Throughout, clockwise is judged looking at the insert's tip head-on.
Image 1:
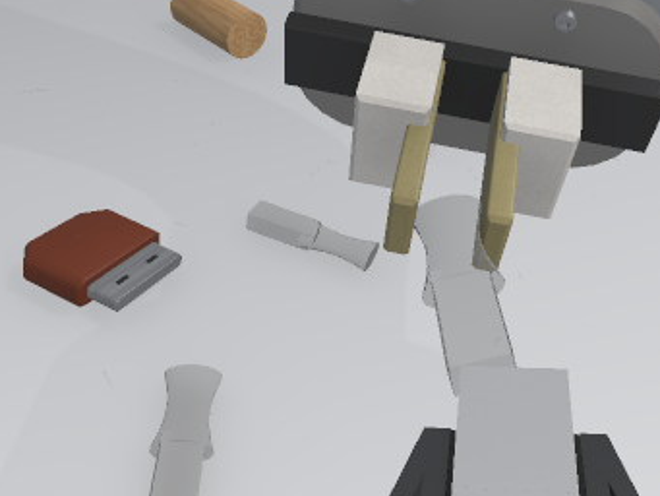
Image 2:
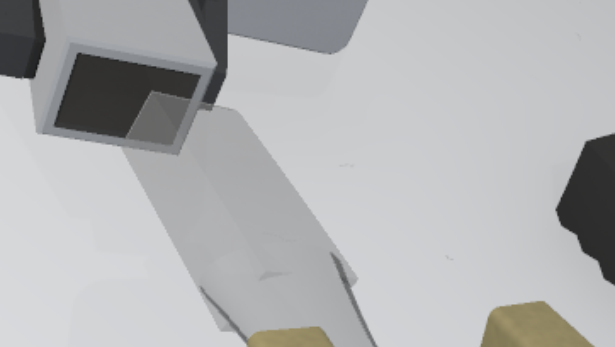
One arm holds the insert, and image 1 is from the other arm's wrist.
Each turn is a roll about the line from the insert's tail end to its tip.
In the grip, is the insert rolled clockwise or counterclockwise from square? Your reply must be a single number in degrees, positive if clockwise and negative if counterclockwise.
-22
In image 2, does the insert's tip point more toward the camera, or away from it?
Away
